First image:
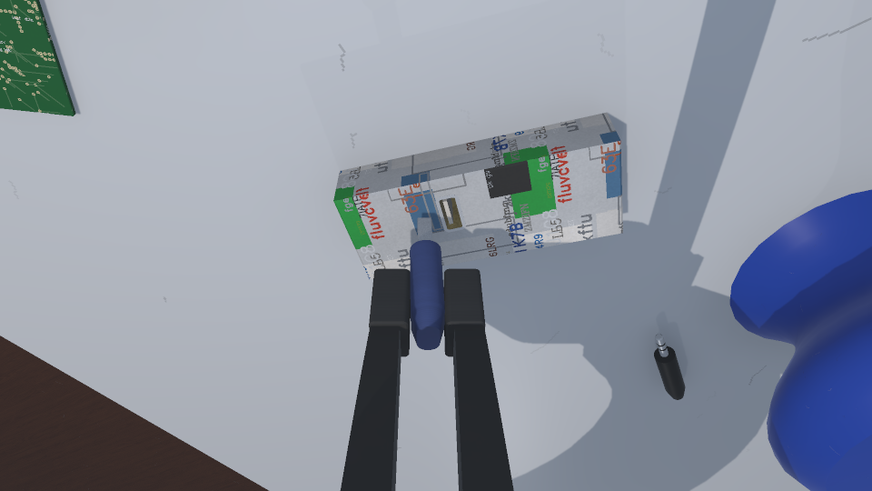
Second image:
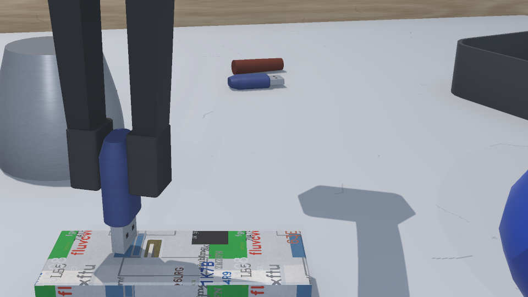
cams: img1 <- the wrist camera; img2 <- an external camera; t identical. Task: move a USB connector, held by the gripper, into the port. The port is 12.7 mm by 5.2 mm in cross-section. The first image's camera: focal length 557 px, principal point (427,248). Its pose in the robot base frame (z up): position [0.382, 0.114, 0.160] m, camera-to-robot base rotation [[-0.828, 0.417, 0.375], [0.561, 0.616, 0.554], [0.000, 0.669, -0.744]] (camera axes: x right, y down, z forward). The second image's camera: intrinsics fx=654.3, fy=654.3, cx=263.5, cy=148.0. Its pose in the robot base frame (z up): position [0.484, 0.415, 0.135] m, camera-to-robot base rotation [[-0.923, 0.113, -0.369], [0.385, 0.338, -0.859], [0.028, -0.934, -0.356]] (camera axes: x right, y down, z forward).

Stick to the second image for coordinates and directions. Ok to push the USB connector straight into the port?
No. Tilt the USB connector's rear end 5° away from the viewer, pivoting on its leading end. Turn it 14° anticlockwise, as seen from its rear end. Shift the USB connector 0.97 cm to the right and 0.08 cm away from the viewer. Then push it straight in.
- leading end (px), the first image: (424,230)
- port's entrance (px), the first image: (450,213)
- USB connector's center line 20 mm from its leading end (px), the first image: (426,277)
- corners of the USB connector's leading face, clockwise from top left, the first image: (417,217), (431,216), (431,243), (417,243)
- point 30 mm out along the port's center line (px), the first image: (454,279)
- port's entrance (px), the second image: (153,248)
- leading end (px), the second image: (124,244)
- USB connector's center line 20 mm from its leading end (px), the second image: (121,194)
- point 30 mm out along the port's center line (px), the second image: (150,170)
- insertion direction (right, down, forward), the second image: [-0.03, 0.93, 0.36]
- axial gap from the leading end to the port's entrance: 0.30 cm
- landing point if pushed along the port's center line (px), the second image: (125,251)
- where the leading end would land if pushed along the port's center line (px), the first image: (424,224)
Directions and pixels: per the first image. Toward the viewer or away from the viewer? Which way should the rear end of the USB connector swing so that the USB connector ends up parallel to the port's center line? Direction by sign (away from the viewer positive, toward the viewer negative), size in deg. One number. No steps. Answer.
-5
